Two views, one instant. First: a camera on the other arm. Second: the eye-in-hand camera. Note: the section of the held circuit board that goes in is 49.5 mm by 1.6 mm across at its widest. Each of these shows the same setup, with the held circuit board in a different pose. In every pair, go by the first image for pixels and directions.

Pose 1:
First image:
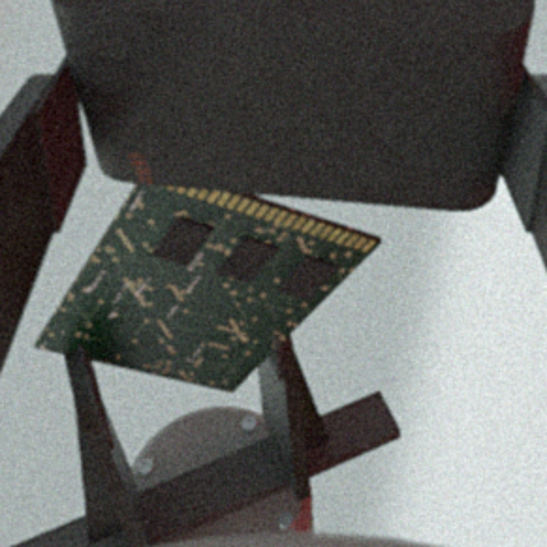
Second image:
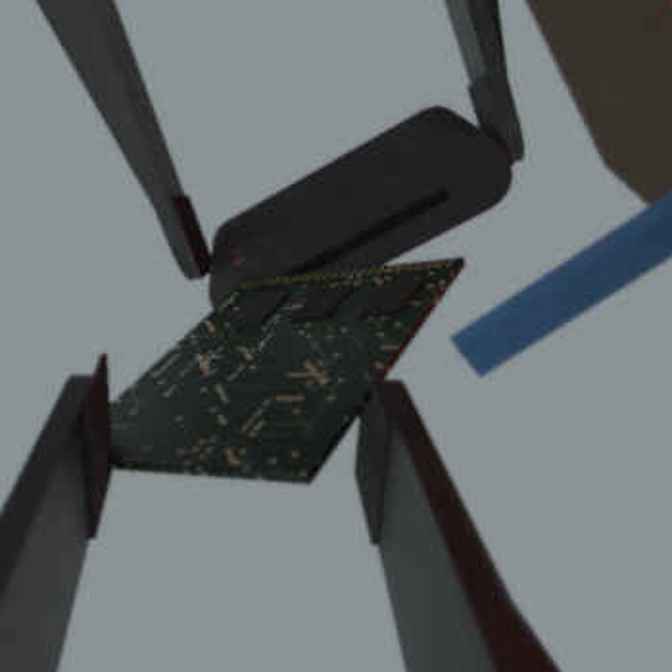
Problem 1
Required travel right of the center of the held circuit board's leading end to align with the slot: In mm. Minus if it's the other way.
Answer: 0.2

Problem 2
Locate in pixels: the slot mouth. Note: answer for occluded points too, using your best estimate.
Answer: (270, 157)

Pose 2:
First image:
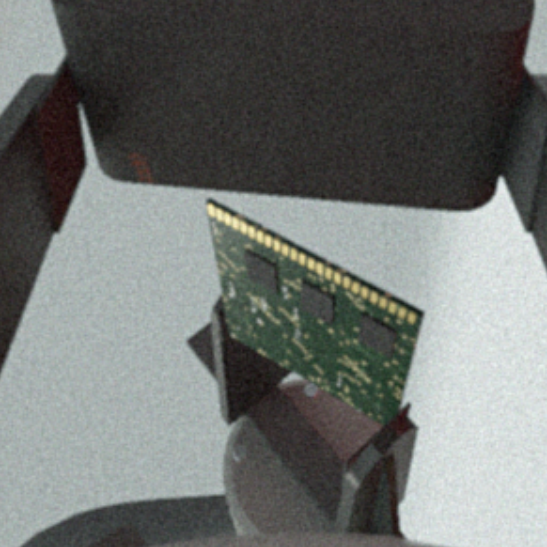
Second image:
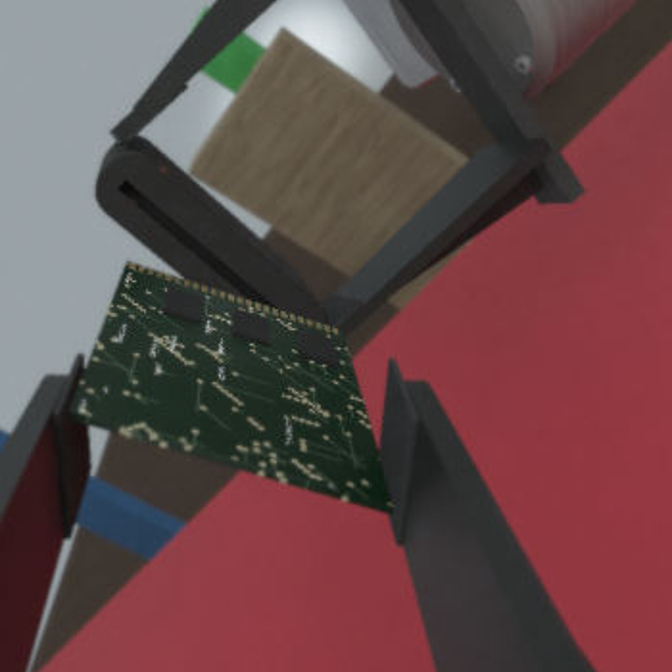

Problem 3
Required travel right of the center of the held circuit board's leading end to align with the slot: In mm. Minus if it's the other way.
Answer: -6.2

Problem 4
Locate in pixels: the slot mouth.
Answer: (270, 157)

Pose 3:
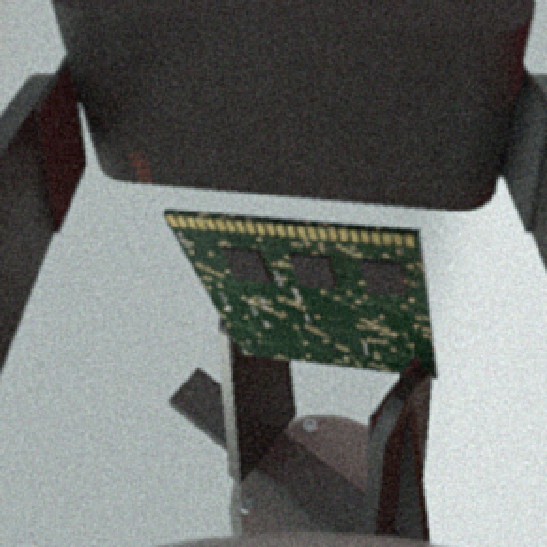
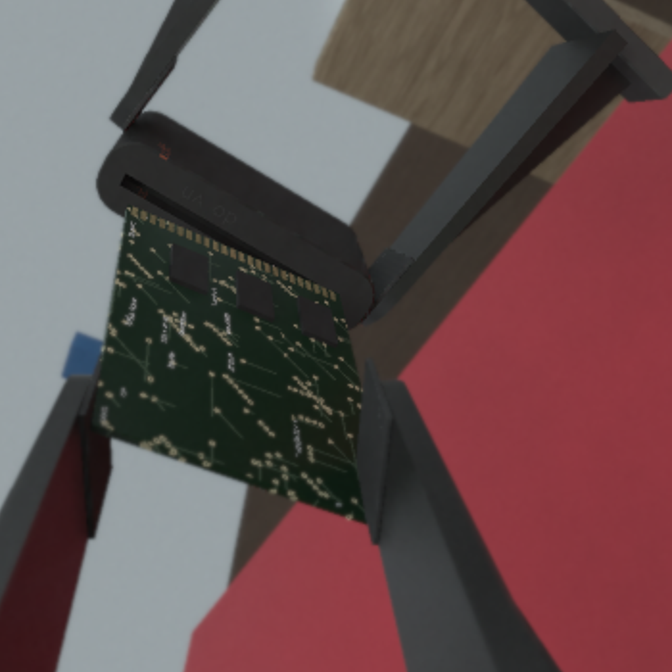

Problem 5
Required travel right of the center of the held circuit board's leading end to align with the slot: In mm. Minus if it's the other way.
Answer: -1.9

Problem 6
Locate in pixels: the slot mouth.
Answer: (270, 157)

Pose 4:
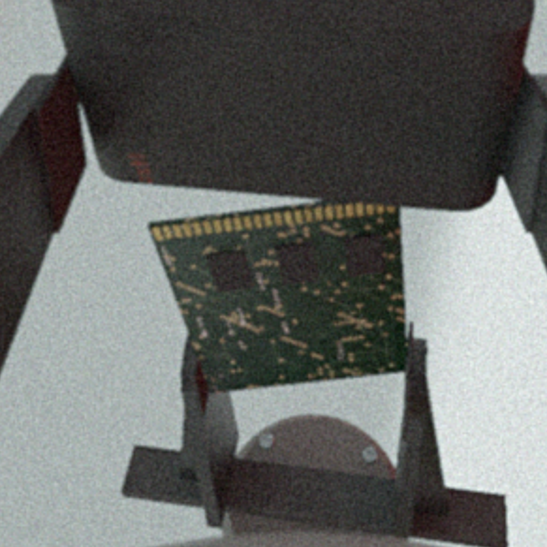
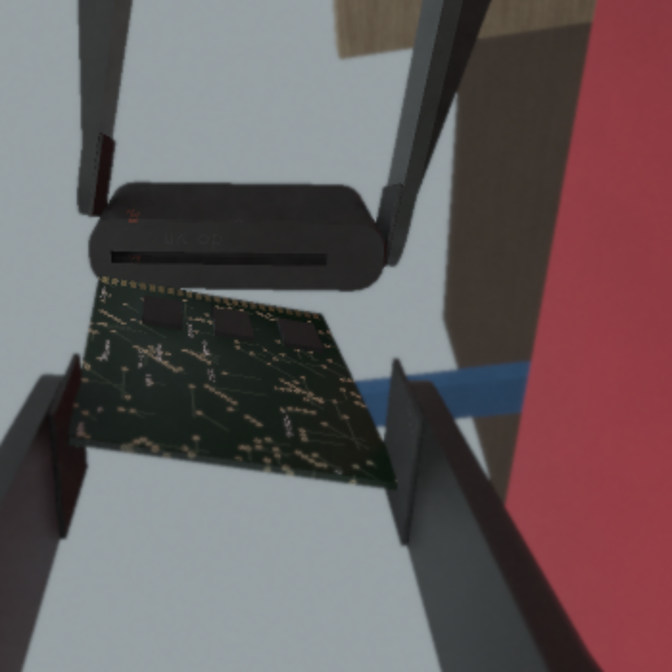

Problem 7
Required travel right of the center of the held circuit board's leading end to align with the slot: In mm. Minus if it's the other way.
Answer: 0.4

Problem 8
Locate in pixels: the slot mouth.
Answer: (270, 157)

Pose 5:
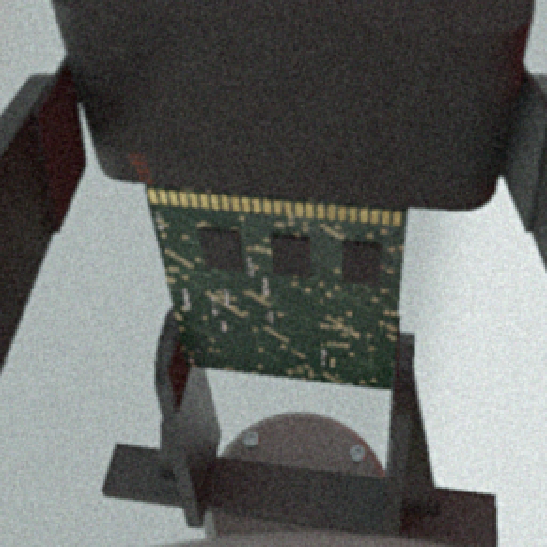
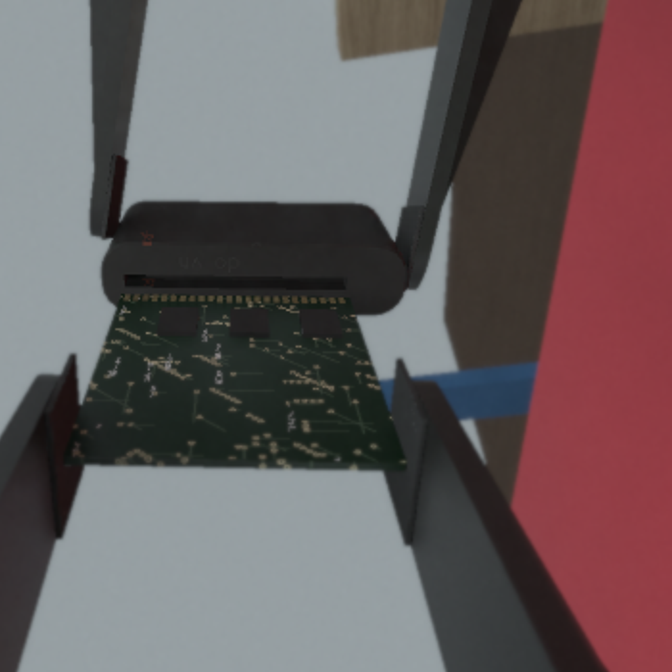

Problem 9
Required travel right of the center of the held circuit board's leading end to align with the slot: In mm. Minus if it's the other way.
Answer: 0.0

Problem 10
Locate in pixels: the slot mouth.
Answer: (270, 157)

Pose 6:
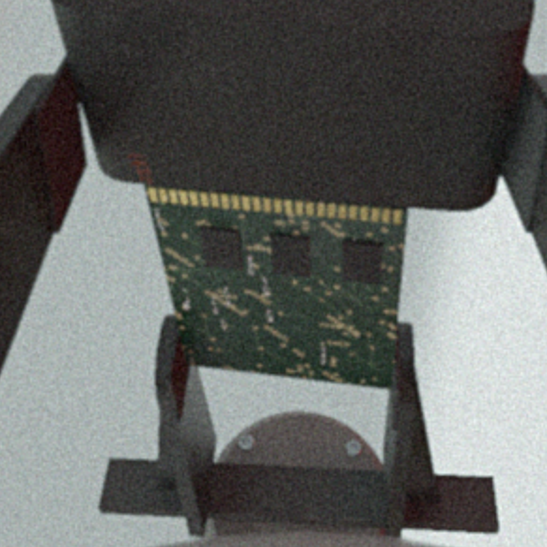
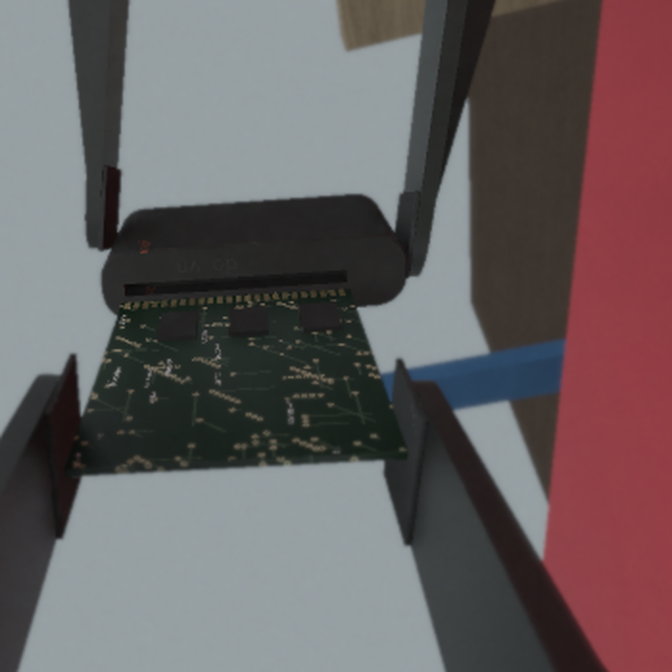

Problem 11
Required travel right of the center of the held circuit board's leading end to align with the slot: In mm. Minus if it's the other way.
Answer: 0.0

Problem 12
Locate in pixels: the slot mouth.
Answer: (270, 157)
